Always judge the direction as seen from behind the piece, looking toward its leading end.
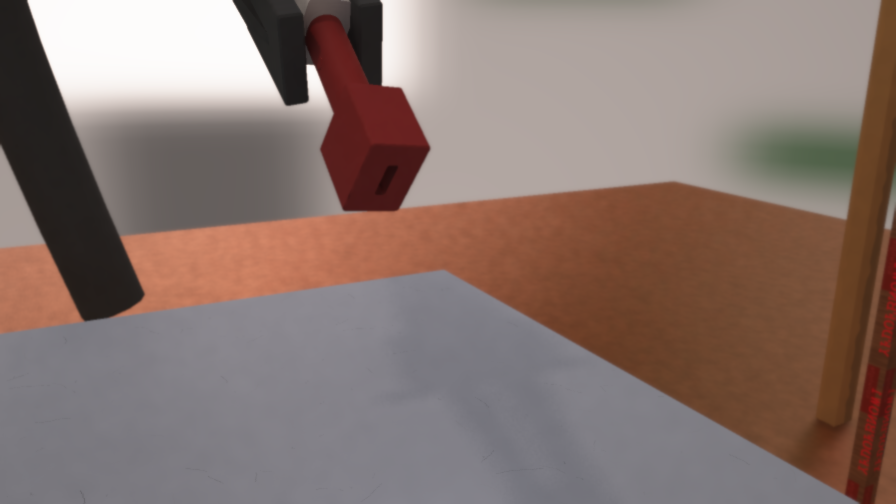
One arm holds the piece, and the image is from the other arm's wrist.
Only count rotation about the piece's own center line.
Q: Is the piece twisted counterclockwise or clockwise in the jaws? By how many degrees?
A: 16° counterclockwise
